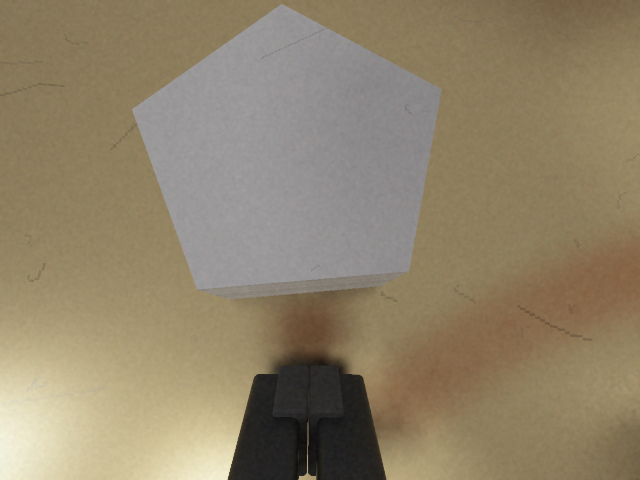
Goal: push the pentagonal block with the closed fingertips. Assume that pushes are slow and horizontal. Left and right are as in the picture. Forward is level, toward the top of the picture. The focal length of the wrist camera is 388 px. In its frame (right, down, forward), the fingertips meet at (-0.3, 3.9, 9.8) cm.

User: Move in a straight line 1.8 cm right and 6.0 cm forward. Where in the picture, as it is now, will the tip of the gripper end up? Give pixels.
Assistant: (372, 171)

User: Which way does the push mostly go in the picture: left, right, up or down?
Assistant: up

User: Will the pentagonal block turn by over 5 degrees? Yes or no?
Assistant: Yes

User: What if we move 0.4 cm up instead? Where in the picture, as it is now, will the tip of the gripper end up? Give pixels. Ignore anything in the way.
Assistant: (308, 396)
